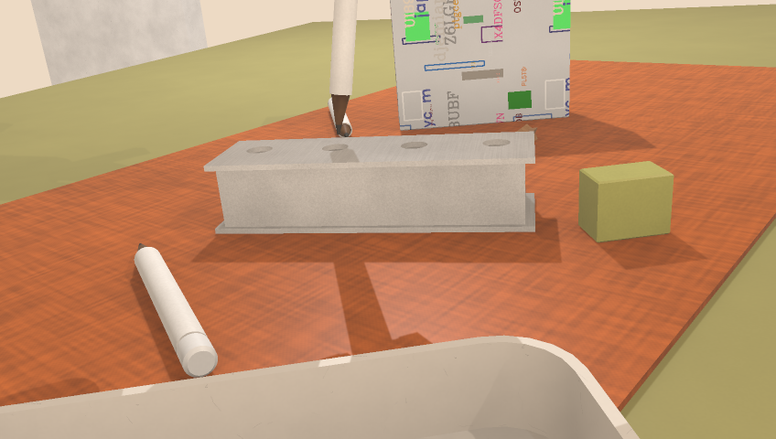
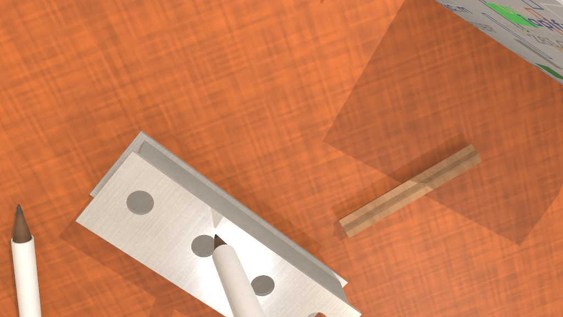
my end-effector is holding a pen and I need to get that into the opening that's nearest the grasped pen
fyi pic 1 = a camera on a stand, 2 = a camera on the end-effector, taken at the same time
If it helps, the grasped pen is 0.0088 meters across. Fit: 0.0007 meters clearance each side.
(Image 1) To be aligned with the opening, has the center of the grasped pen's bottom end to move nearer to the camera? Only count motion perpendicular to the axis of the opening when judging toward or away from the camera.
Yes

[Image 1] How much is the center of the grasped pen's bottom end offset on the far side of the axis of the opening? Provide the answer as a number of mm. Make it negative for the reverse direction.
7.7

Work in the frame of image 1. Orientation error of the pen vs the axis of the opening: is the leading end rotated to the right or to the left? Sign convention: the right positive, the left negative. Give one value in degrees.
-9

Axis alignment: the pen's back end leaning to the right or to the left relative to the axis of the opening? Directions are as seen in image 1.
Right

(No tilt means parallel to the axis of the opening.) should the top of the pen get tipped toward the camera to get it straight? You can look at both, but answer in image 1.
yes

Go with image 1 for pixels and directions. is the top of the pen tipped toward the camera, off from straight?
no

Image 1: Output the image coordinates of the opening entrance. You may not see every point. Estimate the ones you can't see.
(335, 147)

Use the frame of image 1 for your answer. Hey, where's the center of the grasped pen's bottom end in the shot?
(338, 134)

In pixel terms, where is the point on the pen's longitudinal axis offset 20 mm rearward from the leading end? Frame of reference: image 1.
(341, 83)

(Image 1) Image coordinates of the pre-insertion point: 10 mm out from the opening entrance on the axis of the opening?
(332, 122)

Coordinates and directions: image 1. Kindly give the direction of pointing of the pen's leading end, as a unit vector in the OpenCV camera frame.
[-0.08, 0.96, 0.27]

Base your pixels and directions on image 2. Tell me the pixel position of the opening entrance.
(204, 246)

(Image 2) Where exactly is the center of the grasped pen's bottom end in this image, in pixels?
(215, 235)

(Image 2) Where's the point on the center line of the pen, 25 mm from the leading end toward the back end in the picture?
(229, 267)

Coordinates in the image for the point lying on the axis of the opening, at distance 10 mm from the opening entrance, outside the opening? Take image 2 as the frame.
(203, 259)

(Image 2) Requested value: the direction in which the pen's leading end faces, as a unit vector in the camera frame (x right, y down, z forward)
[-0.30, -0.33, 0.90]

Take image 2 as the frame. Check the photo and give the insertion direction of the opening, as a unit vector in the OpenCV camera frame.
[-0.12, -0.34, 0.93]

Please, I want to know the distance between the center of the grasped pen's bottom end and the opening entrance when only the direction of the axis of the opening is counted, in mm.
3.1

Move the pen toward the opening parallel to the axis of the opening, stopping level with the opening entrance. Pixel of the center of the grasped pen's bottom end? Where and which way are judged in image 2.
(215, 231)

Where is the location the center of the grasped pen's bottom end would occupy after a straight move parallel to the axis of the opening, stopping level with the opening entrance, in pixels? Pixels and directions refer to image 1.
(339, 142)

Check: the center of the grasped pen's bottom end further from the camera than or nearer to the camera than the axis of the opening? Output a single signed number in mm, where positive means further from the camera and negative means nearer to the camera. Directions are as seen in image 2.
-6.5

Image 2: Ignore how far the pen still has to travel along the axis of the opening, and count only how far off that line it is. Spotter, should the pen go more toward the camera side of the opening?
No
